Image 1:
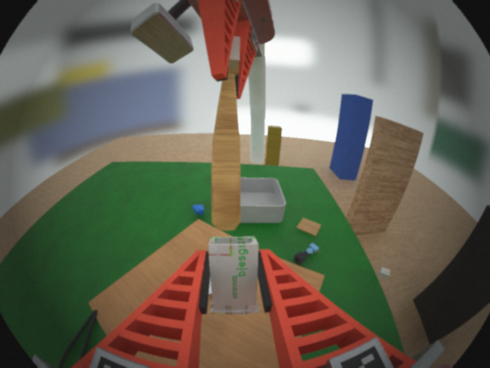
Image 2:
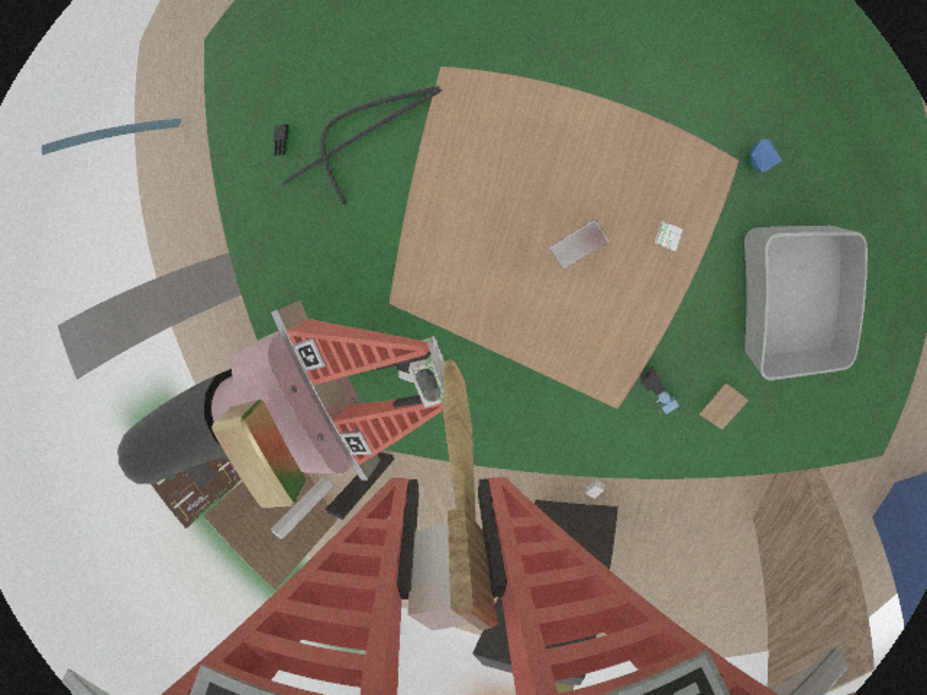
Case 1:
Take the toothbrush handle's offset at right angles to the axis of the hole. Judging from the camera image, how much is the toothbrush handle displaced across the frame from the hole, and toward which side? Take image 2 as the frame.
12.2 mm toward the right

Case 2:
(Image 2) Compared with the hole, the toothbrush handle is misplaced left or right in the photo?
Right

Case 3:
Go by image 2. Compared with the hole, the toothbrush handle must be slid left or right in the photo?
Left

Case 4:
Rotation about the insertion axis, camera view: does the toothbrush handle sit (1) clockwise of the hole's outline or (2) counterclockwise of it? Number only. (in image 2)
2

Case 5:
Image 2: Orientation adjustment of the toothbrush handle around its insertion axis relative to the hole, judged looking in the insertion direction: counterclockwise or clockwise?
clockwise

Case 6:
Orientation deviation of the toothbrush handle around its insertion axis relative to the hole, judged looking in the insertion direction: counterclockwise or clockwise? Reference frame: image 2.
counterclockwise

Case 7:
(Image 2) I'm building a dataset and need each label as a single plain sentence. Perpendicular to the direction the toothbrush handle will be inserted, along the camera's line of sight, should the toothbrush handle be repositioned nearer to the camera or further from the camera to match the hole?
It should be repositioned further from the camera.

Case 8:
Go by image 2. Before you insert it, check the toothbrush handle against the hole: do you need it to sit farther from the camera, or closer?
Farther

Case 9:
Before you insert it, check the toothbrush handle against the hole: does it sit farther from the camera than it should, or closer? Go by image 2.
Closer

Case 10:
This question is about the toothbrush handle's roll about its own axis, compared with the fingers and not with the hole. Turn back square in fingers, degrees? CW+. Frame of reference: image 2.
+27°
